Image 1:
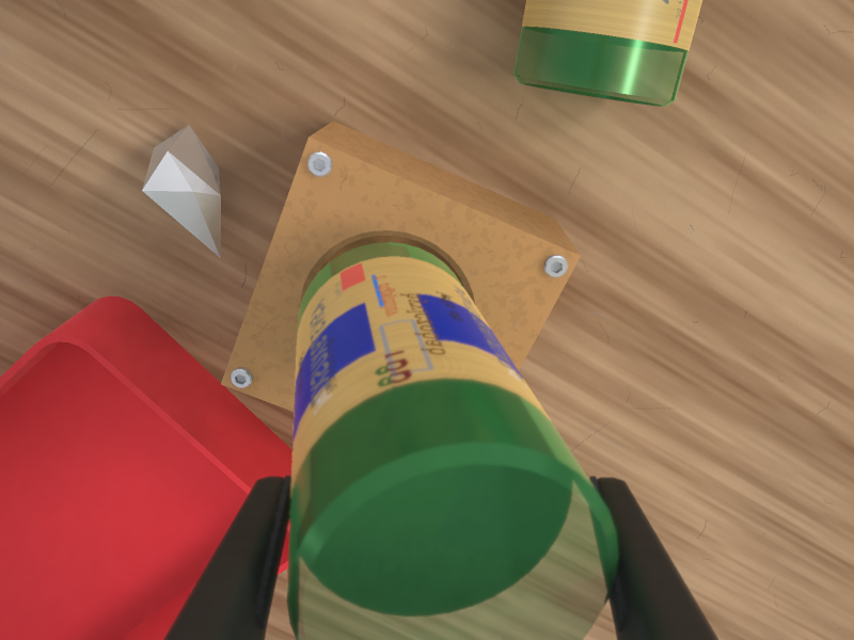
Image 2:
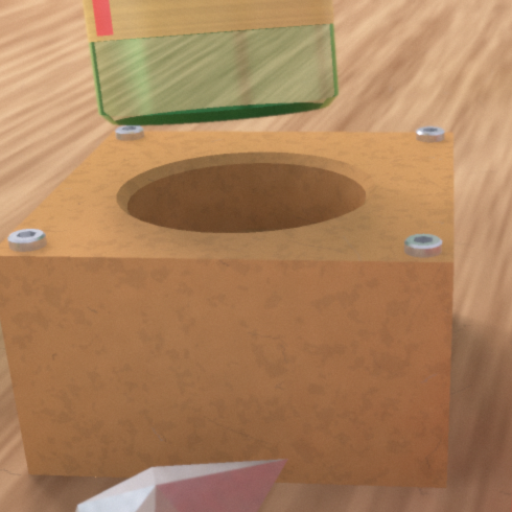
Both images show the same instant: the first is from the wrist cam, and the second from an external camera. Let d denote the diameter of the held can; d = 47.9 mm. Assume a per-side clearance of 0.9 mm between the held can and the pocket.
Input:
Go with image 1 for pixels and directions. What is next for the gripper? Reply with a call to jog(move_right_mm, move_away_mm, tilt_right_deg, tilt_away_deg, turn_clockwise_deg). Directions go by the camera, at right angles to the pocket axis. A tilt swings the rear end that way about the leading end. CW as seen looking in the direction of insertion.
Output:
jog(0.4, 4.3, -10, 2, 0)

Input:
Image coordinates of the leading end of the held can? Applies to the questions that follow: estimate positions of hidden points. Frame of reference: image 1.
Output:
[384, 323]

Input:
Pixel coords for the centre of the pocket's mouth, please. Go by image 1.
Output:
[387, 316]

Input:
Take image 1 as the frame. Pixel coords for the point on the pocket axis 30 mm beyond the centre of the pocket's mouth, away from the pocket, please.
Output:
[379, 358]

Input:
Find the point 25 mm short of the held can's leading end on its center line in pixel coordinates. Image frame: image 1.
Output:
[395, 361]

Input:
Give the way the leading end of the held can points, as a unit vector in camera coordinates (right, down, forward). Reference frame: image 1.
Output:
[-0.16, -0.37, 0.91]

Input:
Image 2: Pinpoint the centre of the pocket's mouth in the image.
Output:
[246, 188]

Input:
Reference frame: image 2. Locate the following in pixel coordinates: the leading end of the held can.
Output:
[220, 113]

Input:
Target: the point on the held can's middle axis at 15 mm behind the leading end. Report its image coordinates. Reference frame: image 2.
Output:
[212, 34]

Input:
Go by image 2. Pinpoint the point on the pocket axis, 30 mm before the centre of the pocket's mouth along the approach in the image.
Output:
[237, 39]

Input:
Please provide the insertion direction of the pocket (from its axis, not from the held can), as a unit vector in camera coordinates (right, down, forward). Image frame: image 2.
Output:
[0.02, 0.87, 0.48]

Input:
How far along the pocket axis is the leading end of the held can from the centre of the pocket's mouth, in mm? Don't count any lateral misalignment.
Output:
16 mm

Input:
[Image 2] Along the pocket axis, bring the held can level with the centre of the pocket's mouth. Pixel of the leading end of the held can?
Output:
[226, 190]

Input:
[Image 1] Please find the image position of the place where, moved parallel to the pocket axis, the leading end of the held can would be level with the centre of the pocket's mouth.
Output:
[388, 303]

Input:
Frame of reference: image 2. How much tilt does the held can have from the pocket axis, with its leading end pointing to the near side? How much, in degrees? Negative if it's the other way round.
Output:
10
